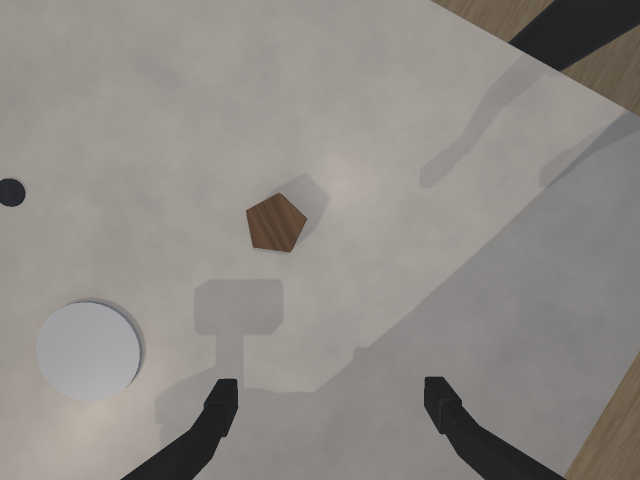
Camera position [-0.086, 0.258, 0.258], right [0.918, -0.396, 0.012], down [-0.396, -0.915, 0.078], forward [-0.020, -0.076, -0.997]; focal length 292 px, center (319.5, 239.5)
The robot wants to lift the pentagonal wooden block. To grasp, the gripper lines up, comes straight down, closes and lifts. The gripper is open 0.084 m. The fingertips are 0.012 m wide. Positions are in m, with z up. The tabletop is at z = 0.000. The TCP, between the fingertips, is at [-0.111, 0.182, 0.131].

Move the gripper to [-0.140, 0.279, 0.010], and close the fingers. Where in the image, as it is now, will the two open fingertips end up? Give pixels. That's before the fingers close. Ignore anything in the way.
[198, 219] and [298, 219]

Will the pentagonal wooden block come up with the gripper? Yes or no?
No
